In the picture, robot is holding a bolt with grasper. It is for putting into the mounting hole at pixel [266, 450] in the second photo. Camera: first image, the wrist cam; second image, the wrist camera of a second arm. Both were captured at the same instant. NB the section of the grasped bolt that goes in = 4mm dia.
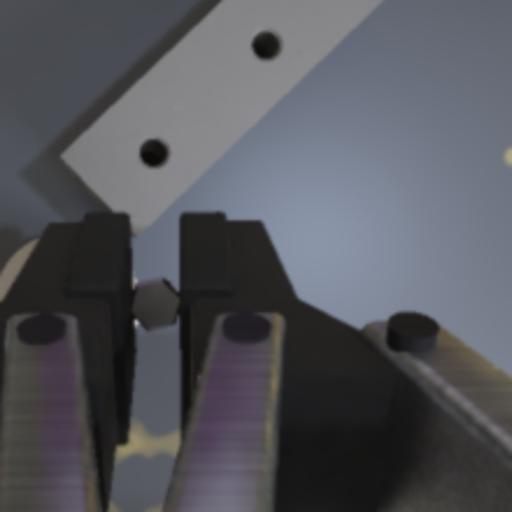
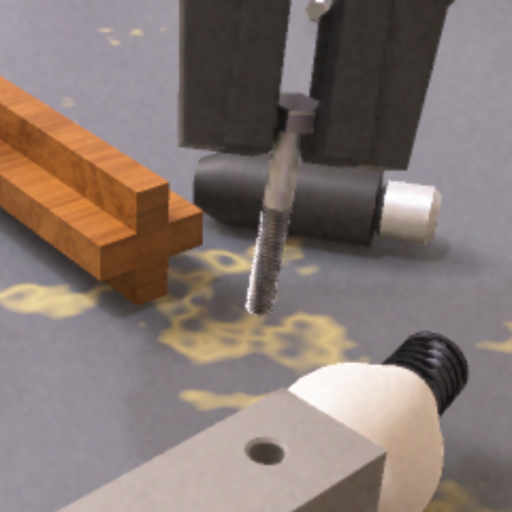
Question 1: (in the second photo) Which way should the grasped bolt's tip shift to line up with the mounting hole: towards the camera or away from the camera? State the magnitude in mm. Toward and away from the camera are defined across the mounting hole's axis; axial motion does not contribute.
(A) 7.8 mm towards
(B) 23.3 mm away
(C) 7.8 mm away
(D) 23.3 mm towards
D
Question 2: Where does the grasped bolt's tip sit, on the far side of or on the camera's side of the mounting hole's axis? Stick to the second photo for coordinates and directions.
far side
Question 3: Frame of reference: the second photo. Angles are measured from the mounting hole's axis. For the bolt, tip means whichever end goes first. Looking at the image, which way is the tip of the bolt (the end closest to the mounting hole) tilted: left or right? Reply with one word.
left
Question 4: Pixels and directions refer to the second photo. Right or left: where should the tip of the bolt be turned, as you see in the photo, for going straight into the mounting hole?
right
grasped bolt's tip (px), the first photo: [161, 289]
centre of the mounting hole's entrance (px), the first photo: [153, 152]
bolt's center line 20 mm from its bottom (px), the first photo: [158, 298]
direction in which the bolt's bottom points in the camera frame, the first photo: [0.00, -0.05, 1.00]
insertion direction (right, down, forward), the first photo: [-0.09, -0.05, 0.99]
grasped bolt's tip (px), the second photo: [258, 309]
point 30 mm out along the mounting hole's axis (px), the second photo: [284, 249]
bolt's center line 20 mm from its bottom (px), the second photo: [281, 181]
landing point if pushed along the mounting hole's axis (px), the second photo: [255, 351]
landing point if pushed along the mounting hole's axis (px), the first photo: [158, 286]
